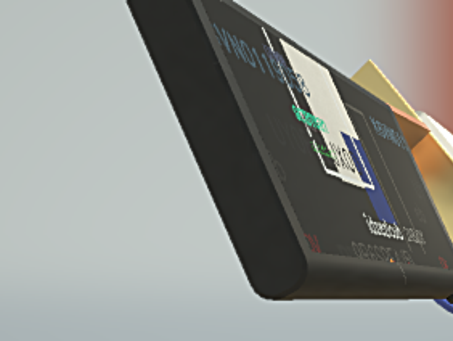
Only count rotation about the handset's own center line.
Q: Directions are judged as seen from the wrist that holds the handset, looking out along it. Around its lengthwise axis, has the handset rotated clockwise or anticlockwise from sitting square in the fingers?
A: Anticlockwise
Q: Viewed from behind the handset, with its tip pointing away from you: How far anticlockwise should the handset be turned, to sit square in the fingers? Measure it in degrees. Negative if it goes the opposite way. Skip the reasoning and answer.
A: -15
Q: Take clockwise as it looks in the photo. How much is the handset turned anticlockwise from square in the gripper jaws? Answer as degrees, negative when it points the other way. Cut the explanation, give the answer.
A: -15
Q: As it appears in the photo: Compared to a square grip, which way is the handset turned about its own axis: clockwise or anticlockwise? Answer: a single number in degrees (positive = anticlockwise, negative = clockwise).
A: -15
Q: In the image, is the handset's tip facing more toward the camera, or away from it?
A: Toward
